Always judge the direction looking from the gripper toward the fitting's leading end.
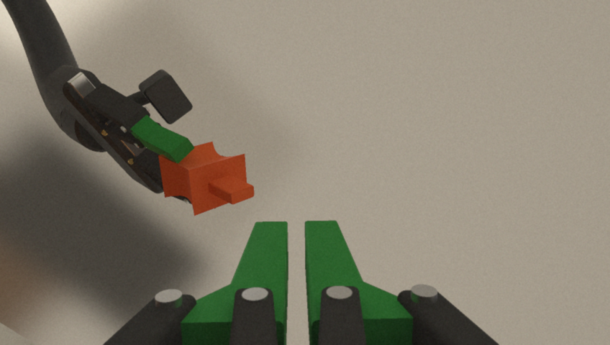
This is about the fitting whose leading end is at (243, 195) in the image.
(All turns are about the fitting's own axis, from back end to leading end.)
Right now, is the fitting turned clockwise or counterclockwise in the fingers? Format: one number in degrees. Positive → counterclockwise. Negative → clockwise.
+29.9
